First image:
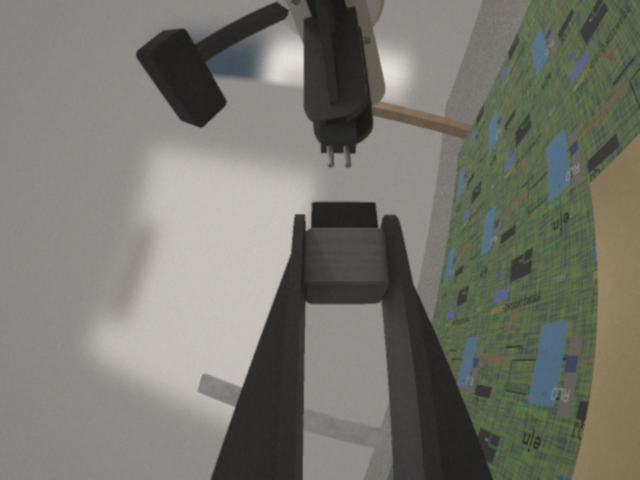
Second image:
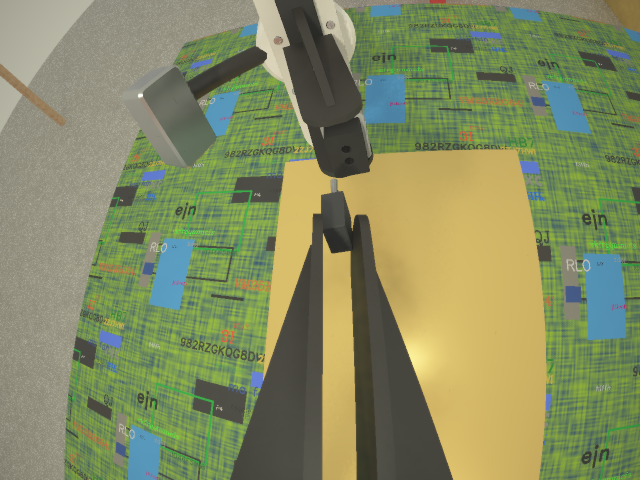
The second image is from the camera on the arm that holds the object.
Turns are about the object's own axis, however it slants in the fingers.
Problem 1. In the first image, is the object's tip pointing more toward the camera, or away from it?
Toward
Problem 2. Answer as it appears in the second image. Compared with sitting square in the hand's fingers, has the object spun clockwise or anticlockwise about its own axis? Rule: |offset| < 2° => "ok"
Anticlockwise
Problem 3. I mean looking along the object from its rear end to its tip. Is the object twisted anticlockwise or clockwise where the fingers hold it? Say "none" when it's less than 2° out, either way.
Anticlockwise
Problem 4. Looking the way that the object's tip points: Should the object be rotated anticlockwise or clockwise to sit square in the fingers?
Clockwise
